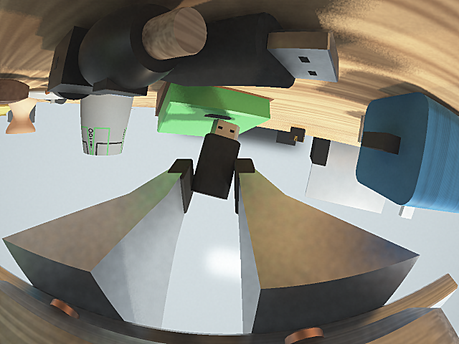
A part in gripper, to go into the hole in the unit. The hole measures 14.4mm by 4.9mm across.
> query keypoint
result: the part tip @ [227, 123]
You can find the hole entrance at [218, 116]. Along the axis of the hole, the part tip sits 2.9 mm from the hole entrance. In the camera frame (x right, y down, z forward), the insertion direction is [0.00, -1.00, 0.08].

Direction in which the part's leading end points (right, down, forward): [0.23, -0.96, 0.17]
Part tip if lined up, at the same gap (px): [218, 122]
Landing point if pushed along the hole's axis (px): [227, 118]
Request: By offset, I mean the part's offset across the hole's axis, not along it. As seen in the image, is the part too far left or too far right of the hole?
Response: Too far right
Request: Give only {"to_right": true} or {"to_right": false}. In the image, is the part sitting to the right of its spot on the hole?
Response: {"to_right": true}
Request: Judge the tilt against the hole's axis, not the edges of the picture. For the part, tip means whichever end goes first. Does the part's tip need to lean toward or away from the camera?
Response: It needs to lean toward the camera.
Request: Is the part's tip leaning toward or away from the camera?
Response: It's leaning away from the camera.
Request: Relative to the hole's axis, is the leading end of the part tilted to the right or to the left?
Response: Right
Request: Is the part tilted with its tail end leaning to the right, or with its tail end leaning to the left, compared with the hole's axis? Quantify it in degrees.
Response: 14 degrees left
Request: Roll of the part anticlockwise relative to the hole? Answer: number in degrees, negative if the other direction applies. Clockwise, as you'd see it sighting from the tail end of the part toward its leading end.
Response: 13
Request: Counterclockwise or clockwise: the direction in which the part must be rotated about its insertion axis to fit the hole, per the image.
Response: clockwise
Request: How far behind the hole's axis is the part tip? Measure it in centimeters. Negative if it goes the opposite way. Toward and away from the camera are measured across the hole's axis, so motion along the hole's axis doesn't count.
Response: 0.18
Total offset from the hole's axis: 0.48 cm
